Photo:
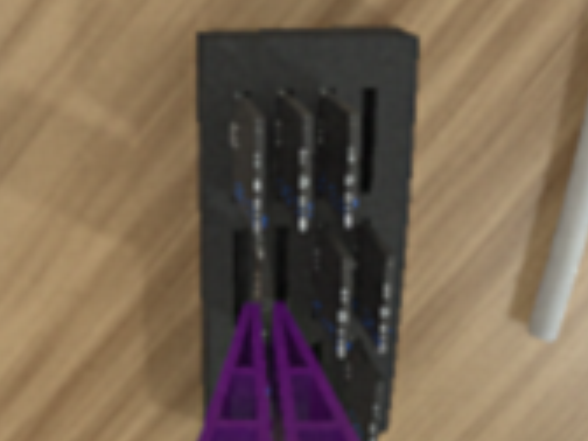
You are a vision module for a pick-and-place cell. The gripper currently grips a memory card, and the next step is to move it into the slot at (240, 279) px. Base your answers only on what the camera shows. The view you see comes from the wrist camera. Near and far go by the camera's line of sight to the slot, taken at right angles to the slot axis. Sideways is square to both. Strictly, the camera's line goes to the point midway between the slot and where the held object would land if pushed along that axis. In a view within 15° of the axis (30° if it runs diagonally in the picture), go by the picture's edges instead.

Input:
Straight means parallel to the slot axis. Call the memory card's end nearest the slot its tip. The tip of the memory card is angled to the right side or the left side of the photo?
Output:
It is angled to the right side.

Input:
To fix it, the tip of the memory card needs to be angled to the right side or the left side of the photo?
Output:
It needs to be angled to the left side.

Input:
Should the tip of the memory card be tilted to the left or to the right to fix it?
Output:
The tip should be tilted to the left.

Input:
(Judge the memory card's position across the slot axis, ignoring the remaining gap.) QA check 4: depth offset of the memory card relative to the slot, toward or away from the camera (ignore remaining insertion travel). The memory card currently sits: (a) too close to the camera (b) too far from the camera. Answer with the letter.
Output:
b

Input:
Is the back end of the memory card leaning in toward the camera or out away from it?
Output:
toward

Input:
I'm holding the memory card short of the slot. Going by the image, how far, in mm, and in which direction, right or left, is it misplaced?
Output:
3.5 mm, right

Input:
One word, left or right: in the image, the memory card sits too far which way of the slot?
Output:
right

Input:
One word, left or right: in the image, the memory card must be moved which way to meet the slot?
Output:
left
